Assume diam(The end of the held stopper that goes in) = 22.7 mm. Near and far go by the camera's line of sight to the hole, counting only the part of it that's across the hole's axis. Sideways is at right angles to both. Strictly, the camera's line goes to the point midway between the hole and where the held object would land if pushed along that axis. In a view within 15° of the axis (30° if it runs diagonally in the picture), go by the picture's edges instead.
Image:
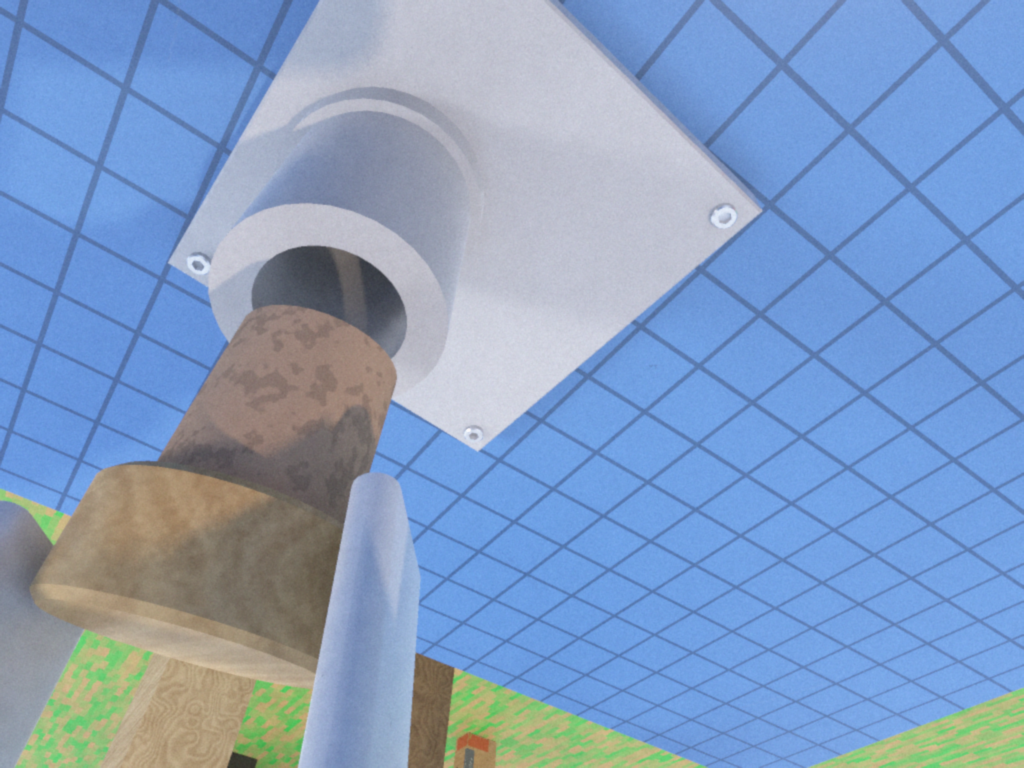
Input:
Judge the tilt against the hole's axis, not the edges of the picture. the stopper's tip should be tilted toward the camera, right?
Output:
no

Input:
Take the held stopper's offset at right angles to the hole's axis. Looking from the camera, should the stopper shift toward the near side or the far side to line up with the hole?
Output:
Far side

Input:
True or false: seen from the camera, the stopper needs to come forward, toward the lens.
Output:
False

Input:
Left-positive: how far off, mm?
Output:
-1 mm

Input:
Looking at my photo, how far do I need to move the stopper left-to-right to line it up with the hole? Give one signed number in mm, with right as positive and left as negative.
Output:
-1 mm

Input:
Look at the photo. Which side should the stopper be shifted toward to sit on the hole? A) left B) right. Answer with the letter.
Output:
A
